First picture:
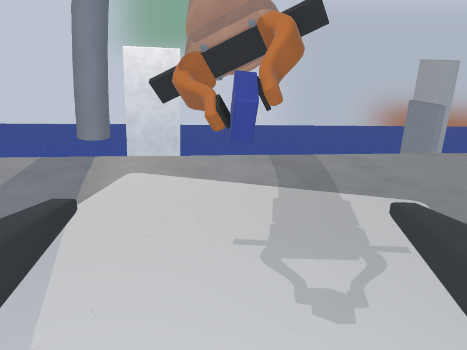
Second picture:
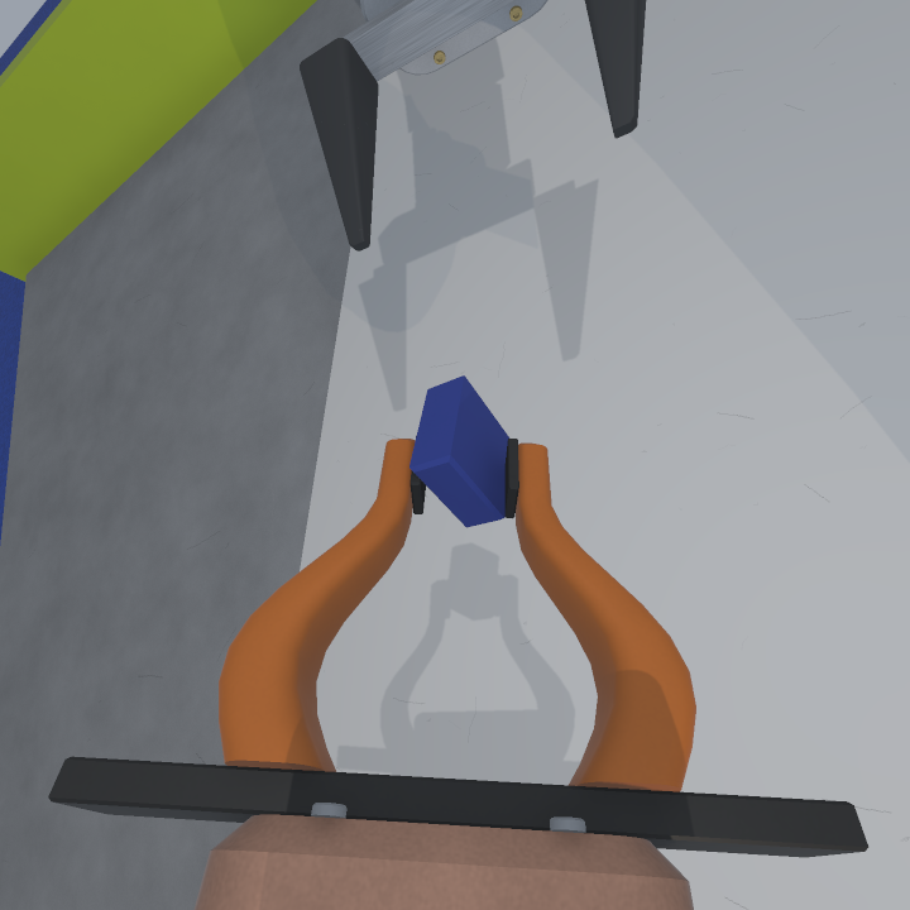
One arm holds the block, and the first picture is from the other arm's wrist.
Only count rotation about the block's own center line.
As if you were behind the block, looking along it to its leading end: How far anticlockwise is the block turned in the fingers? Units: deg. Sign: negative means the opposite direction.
31
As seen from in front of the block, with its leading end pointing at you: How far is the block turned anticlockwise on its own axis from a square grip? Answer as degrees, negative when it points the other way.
-31
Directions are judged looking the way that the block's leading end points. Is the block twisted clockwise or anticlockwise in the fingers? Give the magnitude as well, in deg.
anticlockwise, 31 degrees
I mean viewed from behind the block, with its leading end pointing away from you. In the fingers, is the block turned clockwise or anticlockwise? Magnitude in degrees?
anticlockwise, 31 degrees
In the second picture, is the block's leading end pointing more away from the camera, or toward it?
away
